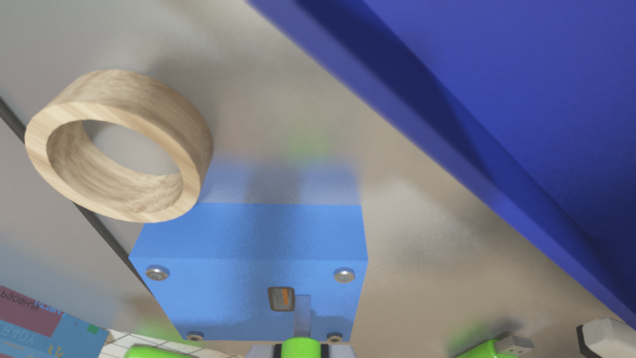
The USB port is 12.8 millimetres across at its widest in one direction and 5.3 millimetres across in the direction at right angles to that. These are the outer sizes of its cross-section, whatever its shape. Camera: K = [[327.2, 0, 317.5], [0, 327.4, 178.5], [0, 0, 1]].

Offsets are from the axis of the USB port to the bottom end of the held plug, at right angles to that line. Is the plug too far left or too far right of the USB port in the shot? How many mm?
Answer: Right, 6 mm
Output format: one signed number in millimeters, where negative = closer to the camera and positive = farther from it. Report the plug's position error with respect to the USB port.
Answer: 2
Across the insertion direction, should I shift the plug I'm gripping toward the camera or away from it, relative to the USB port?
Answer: I should shift it toward the camera.
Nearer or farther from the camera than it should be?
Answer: farther
